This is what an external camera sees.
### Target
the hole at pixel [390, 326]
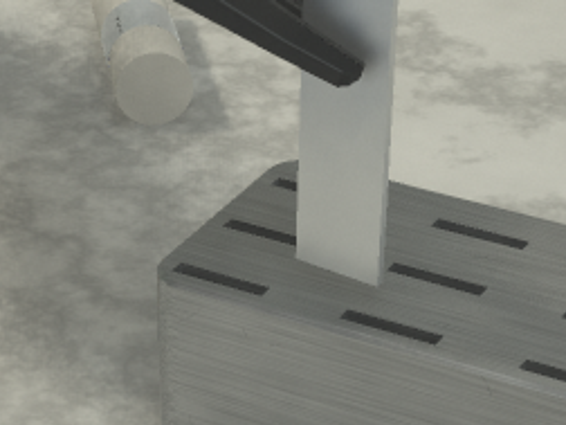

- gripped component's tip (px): [338, 271]
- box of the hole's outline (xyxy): [338, 309, 443, 345]
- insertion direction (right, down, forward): [0.01, 0.80, 0.60]

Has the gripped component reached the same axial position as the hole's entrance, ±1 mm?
no
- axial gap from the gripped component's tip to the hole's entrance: 7.1 mm
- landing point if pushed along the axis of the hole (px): [338, 294]

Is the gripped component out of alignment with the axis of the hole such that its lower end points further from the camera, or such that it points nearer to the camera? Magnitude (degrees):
0°

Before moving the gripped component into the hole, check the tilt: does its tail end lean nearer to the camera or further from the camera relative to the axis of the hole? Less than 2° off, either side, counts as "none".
none

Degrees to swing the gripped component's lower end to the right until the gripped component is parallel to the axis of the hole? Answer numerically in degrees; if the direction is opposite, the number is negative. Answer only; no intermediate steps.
1

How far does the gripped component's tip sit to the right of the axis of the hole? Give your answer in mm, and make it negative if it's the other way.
-13.8

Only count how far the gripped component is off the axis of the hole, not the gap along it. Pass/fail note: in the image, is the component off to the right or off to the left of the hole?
Off to the left

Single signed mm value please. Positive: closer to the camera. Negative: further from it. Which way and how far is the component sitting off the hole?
-15.1

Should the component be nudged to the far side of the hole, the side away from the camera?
No

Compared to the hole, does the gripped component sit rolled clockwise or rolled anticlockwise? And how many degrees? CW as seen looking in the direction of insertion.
5° clockwise

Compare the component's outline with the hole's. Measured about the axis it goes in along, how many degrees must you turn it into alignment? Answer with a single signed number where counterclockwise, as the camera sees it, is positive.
+5 degrees
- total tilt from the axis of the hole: 1°
